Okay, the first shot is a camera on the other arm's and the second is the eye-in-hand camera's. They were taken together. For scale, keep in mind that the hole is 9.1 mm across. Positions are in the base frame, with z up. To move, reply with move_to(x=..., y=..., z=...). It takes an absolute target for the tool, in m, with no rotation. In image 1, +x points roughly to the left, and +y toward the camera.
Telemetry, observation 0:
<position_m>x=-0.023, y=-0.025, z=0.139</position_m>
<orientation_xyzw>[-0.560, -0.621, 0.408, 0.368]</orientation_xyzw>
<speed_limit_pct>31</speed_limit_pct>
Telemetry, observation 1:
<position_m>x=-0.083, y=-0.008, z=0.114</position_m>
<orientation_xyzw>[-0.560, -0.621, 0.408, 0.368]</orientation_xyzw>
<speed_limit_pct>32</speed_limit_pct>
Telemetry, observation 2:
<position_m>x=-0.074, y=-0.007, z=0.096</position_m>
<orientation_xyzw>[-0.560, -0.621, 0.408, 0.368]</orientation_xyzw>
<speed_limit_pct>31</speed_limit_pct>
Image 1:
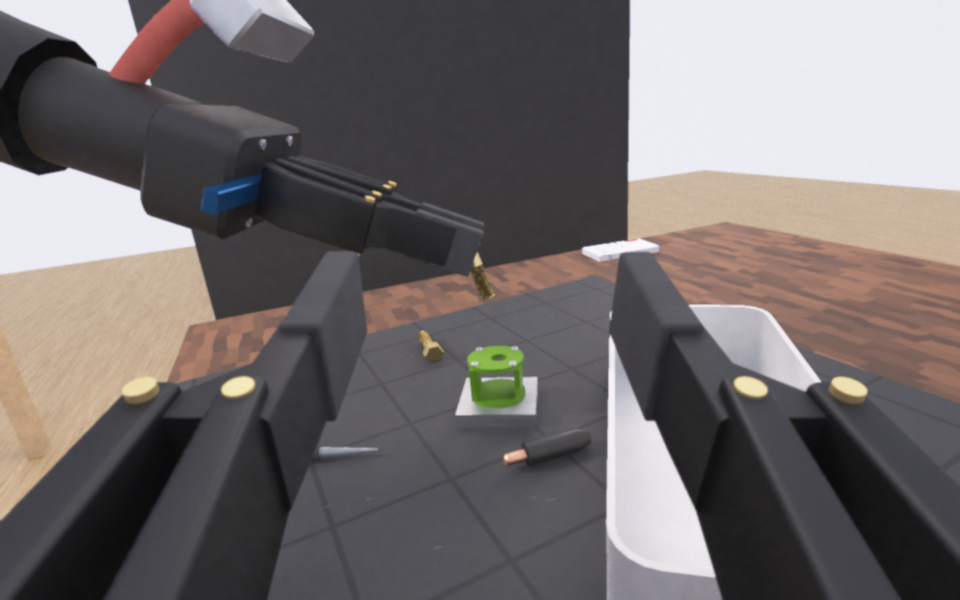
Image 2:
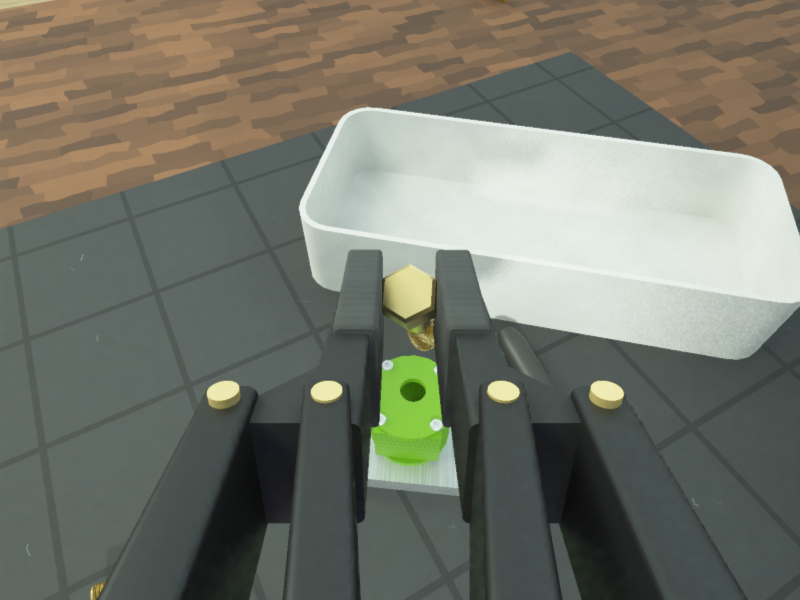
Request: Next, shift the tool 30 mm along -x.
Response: move_to(x=-0.104, y=-0.007, z=0.096)
